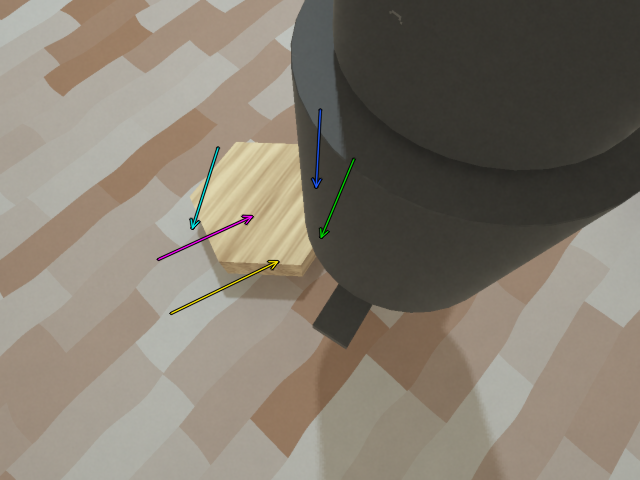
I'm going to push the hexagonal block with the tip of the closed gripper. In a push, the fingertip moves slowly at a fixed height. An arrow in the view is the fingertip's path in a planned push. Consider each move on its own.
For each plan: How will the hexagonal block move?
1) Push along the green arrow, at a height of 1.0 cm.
It slides, and turns clockwise by about 30° (seen from above).
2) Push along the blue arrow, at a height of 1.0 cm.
It slides, and turns clockwise by about 20° (seen from above).
